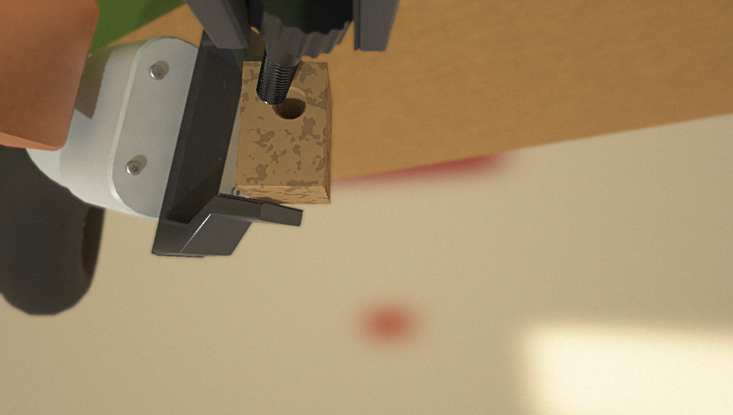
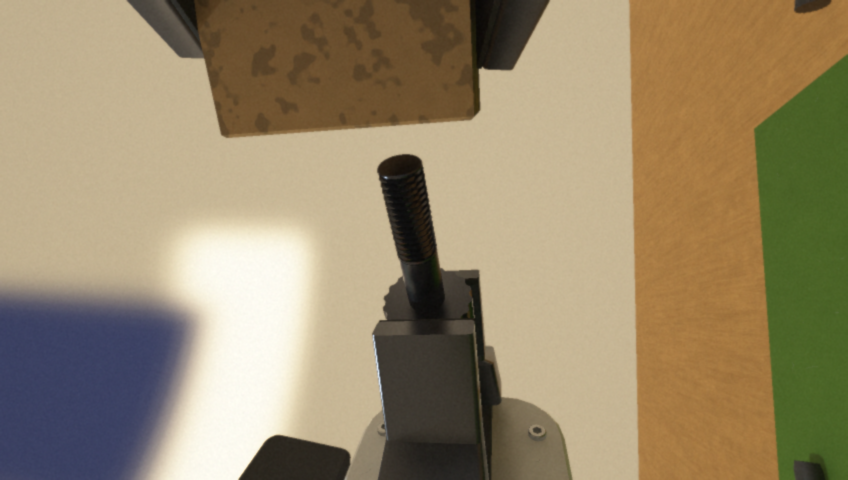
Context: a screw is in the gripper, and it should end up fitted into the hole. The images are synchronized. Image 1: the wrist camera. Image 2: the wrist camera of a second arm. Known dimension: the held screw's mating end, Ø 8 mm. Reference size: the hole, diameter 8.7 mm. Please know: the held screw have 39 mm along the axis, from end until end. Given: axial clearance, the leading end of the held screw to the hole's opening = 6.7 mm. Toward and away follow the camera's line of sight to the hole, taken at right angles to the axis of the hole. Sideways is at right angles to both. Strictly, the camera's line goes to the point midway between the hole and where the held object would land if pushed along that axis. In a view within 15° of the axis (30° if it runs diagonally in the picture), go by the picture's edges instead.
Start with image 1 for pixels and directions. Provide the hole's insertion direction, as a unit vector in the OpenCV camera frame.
[-0.03, 0.18, 0.98]

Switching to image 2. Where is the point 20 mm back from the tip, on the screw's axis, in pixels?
[418, 255]

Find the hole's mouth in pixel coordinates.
[400, 121]

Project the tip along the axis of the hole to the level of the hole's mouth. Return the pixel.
[395, 122]

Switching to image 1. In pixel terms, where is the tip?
[271, 91]

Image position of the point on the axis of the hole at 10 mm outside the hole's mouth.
[282, 85]

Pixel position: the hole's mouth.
[289, 103]

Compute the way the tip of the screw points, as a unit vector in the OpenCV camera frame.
[-0.38, 0.18, 0.91]

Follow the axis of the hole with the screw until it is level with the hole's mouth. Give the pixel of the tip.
[276, 103]

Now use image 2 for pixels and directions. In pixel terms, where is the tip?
[399, 164]

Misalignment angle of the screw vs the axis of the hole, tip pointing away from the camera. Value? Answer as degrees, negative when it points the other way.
-20.0

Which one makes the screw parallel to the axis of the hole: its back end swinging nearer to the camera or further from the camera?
Nearer

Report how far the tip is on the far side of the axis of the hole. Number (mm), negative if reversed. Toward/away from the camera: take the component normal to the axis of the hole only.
-3.5
